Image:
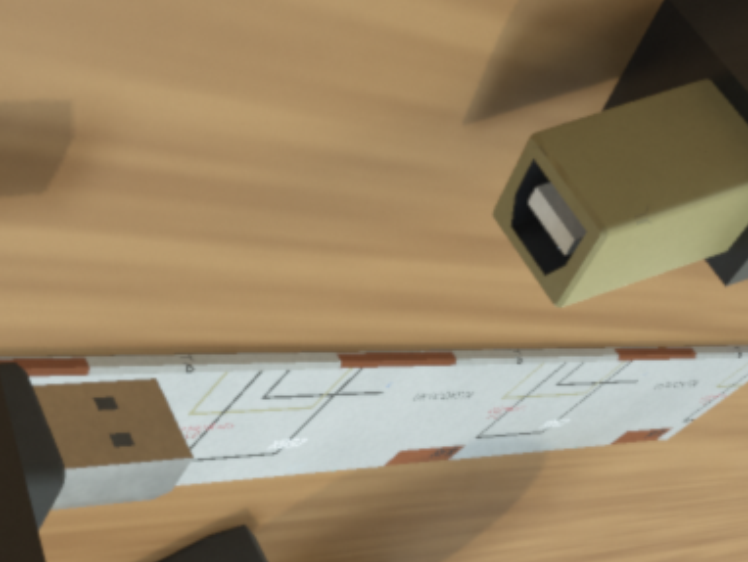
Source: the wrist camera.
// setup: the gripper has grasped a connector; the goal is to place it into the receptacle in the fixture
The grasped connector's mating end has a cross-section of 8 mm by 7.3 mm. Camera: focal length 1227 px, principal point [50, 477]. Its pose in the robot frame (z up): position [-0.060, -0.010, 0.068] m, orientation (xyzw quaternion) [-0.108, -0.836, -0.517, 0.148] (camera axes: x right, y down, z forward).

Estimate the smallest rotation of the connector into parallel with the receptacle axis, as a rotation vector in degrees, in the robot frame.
[0, -4, 21]

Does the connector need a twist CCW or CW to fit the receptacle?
It needs a 4° twist CW.

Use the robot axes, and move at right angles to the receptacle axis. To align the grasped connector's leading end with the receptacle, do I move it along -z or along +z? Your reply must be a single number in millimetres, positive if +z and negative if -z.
-9.1

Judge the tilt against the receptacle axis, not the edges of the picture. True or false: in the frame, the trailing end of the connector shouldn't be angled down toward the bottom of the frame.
False

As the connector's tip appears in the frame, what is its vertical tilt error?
Tip tilted down

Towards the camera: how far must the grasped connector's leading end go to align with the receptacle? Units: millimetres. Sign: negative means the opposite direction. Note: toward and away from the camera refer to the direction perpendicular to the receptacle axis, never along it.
-5.3

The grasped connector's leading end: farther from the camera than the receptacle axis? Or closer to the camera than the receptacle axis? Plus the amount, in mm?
5.3 mm closer

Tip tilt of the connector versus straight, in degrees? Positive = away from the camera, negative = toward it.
+17°

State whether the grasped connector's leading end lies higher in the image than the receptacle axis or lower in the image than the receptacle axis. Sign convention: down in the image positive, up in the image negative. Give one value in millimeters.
7.5

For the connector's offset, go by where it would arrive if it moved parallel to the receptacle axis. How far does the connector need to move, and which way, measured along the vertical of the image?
7.5 mm toward the top

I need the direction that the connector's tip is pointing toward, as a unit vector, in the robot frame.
[-0.92, 0.38, 0.07]
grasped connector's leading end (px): [159, 445]
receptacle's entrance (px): [543, 223]
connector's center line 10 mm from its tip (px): [48, 454]
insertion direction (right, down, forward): [0.93, -0.32, 0.16]
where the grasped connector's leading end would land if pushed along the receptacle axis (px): [604, 292]
